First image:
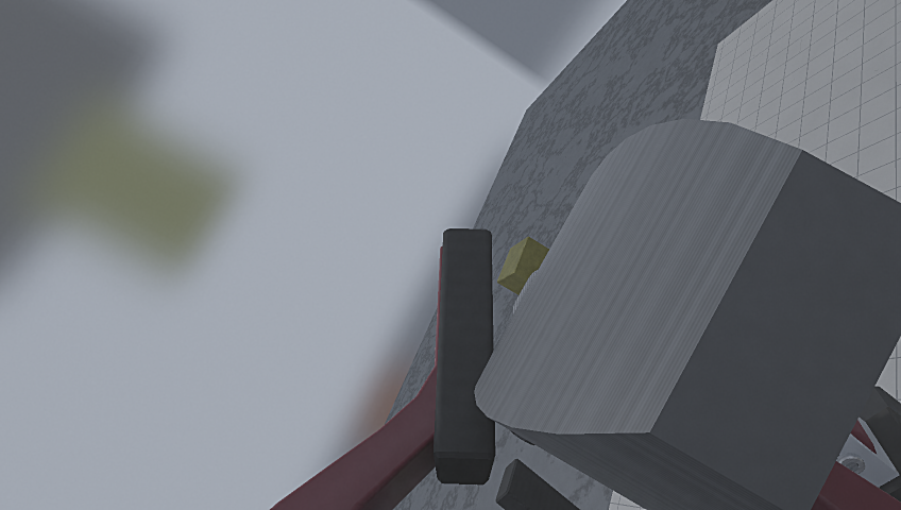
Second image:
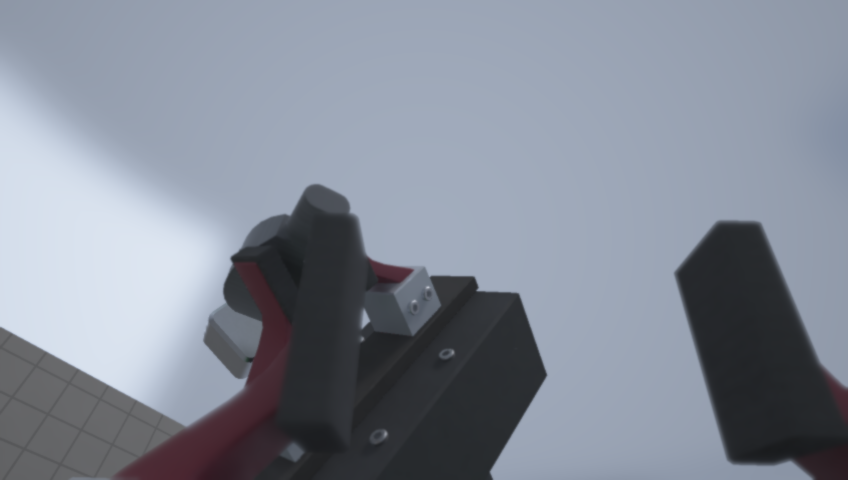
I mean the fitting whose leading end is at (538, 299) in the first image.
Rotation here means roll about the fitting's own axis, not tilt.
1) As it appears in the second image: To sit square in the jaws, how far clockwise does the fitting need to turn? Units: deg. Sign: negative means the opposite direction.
28.6

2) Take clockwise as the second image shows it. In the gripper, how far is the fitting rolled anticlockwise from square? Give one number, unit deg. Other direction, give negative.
28.6

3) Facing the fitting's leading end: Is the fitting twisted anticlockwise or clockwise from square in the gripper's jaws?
anticlockwise

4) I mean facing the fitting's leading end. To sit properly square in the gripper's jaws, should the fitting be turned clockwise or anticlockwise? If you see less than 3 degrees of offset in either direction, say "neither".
clockwise
